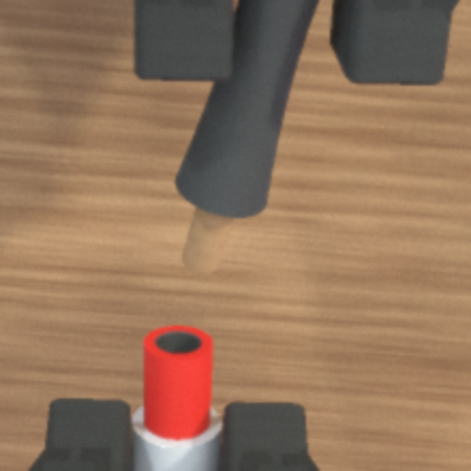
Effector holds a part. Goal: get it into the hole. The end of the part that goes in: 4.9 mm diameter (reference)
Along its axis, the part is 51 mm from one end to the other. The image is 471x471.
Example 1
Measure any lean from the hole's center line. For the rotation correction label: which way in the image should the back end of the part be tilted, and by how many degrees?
Left, 12°
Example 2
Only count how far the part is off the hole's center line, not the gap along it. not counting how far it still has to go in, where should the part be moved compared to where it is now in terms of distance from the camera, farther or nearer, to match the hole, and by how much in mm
nearer, 7.0 mm
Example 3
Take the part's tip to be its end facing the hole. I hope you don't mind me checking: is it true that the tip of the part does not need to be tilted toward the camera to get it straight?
No
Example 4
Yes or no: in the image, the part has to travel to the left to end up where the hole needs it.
Yes
